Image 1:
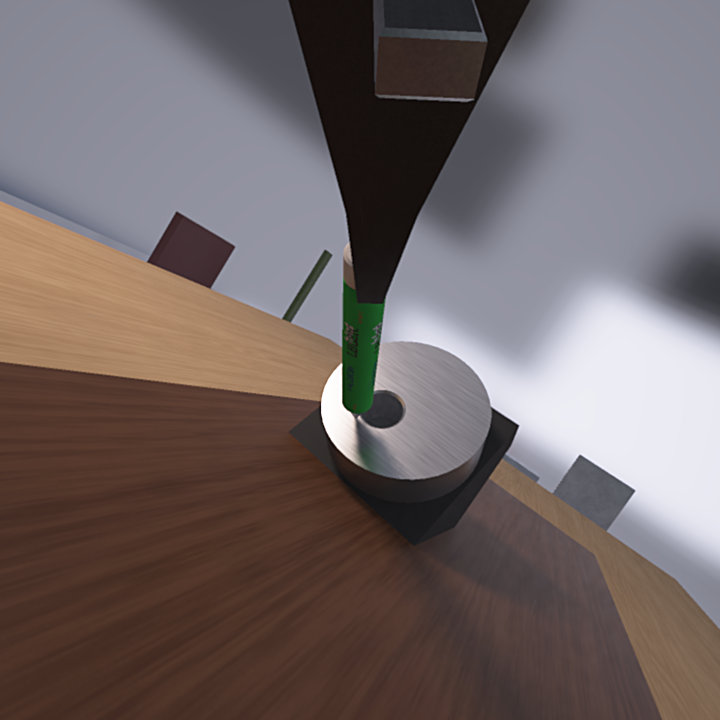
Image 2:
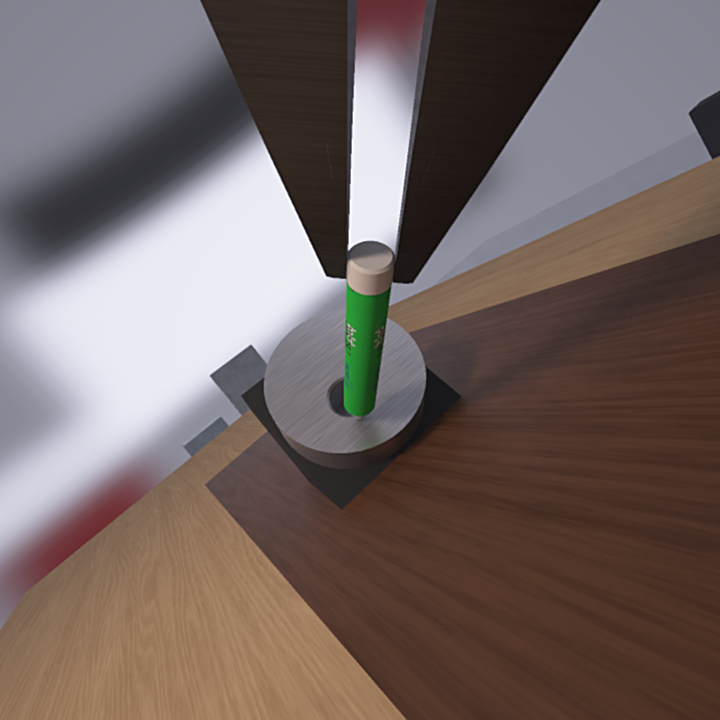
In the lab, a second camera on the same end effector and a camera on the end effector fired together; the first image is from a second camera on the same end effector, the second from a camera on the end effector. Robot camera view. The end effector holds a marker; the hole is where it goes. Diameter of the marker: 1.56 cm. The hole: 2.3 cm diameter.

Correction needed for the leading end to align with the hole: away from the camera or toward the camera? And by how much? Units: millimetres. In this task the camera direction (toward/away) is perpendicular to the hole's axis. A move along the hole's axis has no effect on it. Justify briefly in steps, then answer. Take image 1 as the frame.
Image 1: leading end at [355, 417], hole at [381, 408]
Image 2: leading end at [358, 419], hole at [349, 395]
Let g be the gap along the axis, d the offset away from image 1's camera, and s the offset to the right in image 1
s ≈ -14.0 mm
In image 1 it looks -4.8 mm out along the axis: 0.58 g + 0.82 d + 0.04 s = -4.8
In image 2 it looks 1.5 mm across the axis (right is positive): -0.97 d + 0.26 s = 1.5
Solving: g = 0.2 mm, d = -5.3 mm
Final answer: 5.3 mm away
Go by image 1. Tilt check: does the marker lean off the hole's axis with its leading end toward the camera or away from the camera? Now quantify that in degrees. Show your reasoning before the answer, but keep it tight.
Leading end at [355, 417]
50 mm back along its center line: [359, 364]
If it were straight, that would be at [351, 353]
The difference has a component of 10.1 px toward the camera
At about 1.7 px/mm, that's 10.1 / 1.7 = 5.9 mm
Its back end leans asin(5.9 / 50) = 7° that way, so its leading end points away from the camera
Final answer: 7 degrees away
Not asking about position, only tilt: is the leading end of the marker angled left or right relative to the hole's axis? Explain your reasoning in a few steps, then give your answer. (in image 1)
Leading end at [355, 417]
50 mm back along its center line: [359, 364]
If it were straight, that would be at [351, 353]
The difference has a component of 7.6 px right
At about 2.26 px/mm, that's 7.6 / 2.26 = 3.4 mm
Its back end leans asin(3.4 / 50) = 4° that way, so its leading end points left
Final answer: Left
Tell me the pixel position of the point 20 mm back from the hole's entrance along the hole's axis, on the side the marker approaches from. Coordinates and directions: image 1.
[382, 385]
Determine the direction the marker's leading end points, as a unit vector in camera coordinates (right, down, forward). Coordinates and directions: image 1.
[-0.04, 0.56, 0.82]
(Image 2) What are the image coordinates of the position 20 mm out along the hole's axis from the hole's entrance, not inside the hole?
[345, 378]
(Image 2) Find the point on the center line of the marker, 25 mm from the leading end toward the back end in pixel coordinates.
[360, 395]
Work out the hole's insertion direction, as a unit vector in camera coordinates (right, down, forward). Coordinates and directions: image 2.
[0.08, 0.51, 0.86]
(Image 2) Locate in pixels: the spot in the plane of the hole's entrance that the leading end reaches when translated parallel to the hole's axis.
[358, 420]
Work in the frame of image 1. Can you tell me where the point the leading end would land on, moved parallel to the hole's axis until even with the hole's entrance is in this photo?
[355, 417]
